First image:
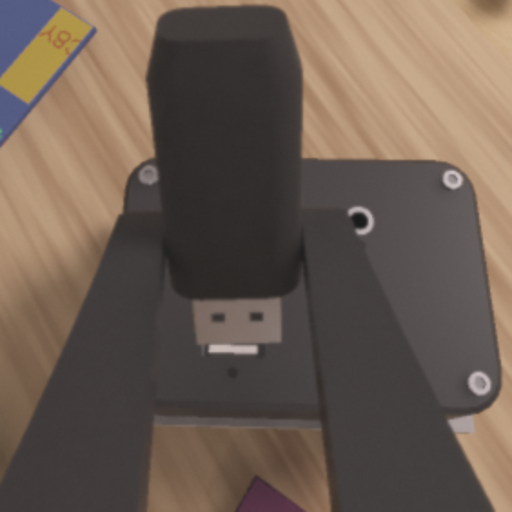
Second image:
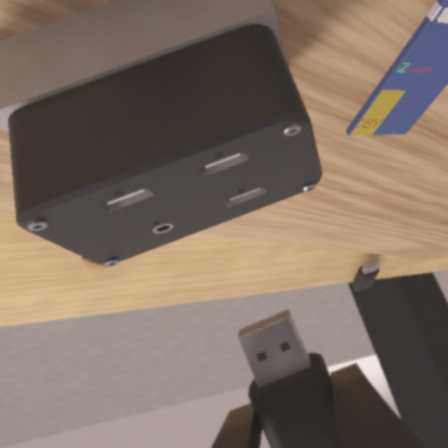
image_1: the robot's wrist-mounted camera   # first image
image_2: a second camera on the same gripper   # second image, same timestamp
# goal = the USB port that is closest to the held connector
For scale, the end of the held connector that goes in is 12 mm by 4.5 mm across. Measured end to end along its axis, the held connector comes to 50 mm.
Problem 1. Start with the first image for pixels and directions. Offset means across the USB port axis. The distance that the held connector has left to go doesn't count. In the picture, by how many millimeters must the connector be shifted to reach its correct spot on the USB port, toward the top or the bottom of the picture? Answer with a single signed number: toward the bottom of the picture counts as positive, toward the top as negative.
-4 mm
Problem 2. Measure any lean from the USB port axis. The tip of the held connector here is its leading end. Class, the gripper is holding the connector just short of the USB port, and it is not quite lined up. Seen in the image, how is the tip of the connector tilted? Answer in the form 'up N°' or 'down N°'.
down 30°
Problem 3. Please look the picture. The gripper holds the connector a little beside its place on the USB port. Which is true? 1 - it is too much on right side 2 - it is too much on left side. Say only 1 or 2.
1
